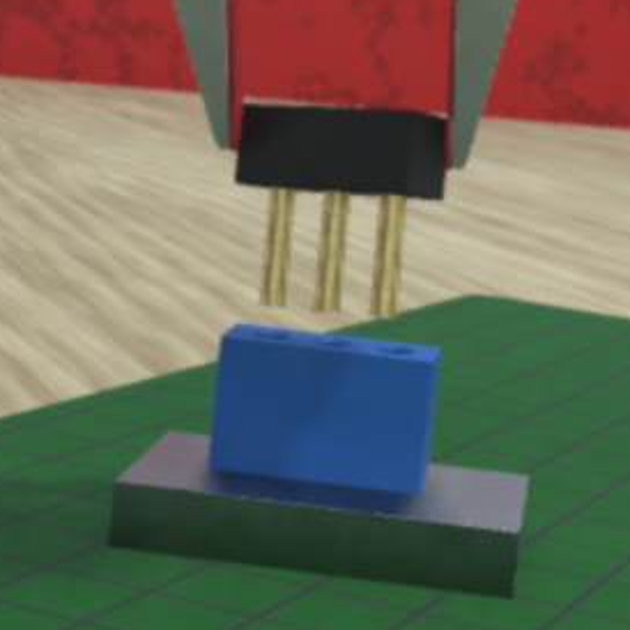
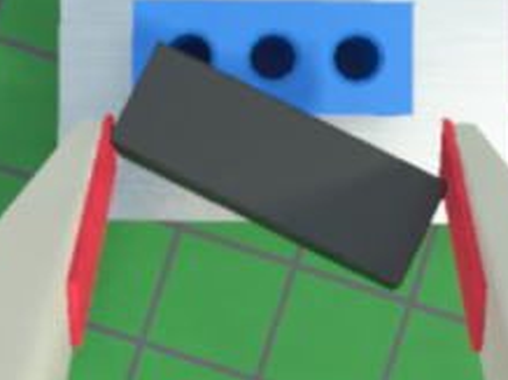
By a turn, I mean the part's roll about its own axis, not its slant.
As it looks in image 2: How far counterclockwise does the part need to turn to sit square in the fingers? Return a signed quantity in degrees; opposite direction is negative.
26
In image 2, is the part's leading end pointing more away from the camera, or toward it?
Away
